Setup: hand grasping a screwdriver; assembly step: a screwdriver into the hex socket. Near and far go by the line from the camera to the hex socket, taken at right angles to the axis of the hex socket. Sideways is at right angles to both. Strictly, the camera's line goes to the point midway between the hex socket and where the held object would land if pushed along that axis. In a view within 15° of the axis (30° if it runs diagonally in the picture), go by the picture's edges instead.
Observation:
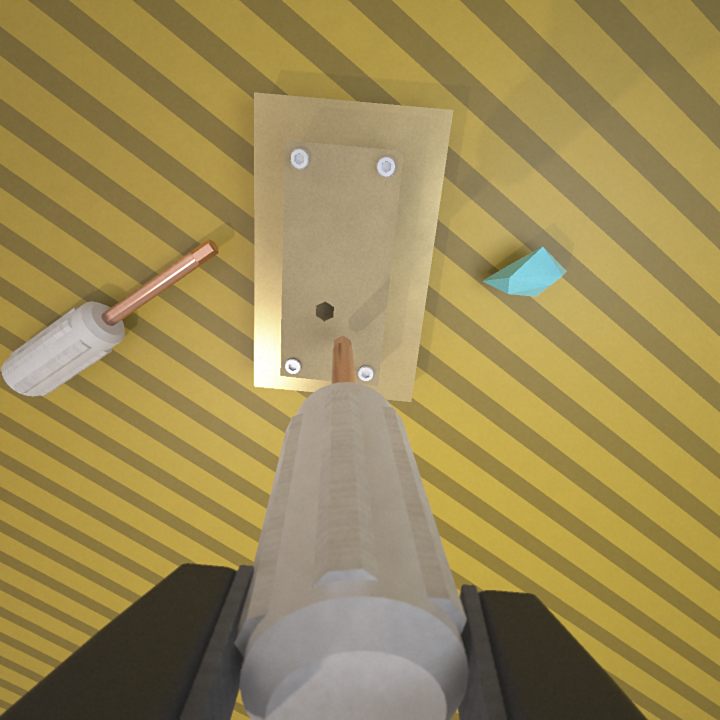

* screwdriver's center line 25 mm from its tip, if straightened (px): (335, 369)
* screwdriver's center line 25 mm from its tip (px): (343, 366)
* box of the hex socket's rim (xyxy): [315, 302, 333, 320]
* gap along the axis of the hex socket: 10 mm
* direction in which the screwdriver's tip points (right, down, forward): [-0.05, -0.31, 0.95]
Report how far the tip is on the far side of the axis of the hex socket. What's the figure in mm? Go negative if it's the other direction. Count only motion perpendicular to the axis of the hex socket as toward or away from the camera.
+7
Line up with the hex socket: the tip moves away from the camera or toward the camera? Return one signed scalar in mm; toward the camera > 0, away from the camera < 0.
+7
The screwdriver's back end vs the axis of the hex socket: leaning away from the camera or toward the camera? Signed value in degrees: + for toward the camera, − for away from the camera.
+4.8
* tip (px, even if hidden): (342, 344)
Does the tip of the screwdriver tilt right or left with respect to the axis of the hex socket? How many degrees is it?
4.5° left
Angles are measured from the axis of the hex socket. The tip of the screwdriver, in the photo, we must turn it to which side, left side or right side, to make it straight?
right
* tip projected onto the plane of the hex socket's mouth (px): (344, 336)
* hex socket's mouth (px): (324, 311)
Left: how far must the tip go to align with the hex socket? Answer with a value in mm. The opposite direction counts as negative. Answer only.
+11
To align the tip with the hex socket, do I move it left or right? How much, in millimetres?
11 mm left
